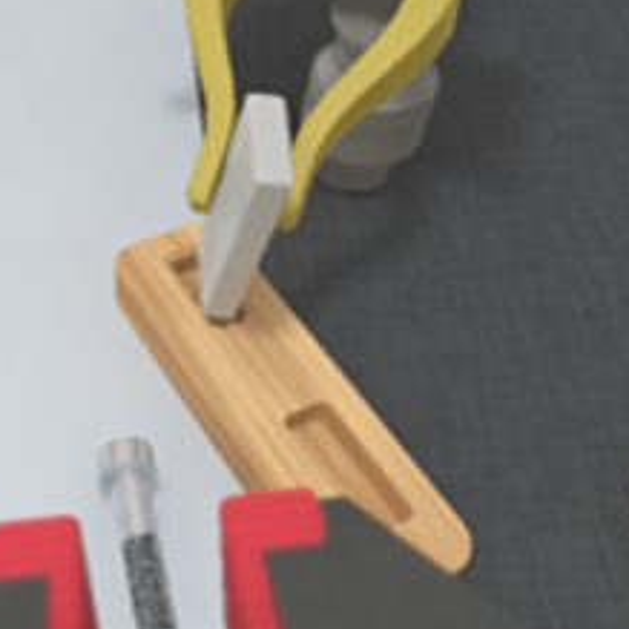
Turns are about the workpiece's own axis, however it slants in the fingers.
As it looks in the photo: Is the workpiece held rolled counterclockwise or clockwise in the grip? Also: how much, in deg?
24° counterclockwise

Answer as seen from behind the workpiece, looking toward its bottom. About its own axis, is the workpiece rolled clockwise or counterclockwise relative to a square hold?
counterclockwise

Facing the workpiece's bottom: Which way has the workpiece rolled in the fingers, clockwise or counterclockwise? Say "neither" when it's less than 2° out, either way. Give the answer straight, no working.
clockwise

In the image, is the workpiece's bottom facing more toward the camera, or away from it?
away
